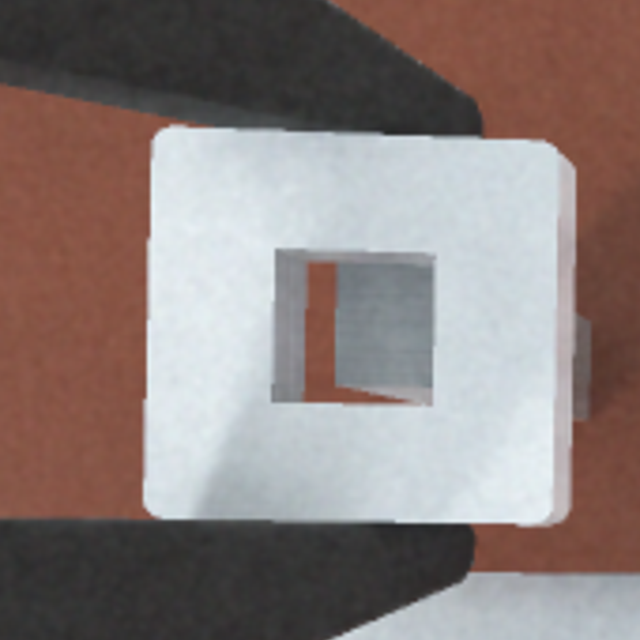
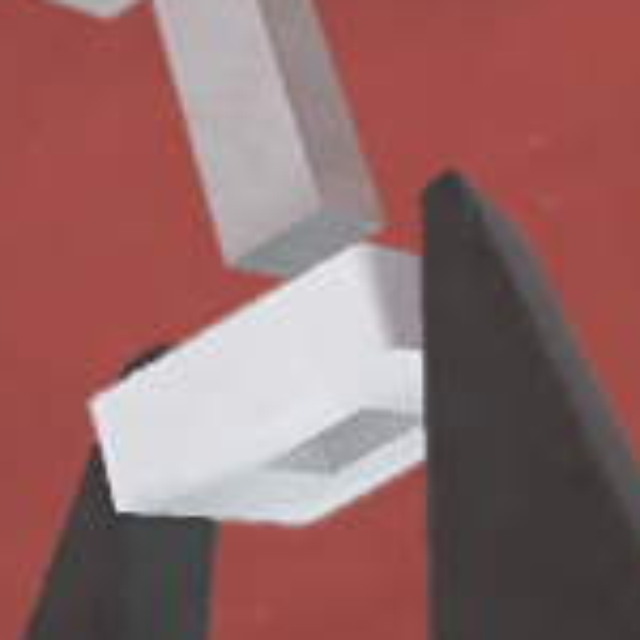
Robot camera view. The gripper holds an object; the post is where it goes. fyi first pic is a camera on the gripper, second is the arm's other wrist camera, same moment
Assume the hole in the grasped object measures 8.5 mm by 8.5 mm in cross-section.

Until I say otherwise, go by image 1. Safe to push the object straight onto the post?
No. Move the object 1.3 mm toward the top of the picture. Then push it straight on.
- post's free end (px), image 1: (404, 321)
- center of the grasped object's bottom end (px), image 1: (382, 336)
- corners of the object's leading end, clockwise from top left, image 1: (190, 144), (578, 158), (570, 524), (181, 518)
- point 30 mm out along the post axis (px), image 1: (267, 271)
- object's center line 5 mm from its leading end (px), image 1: (361, 329)
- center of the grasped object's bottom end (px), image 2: (316, 338)
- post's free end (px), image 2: (307, 245)
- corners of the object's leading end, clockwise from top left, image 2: (84, 400), (358, 236), (529, 281), (280, 424)
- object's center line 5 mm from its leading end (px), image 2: (338, 414)
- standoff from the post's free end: 5.7 mm
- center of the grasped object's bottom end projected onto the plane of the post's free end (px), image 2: (291, 254)
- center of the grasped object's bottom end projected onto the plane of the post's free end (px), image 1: (404, 343)
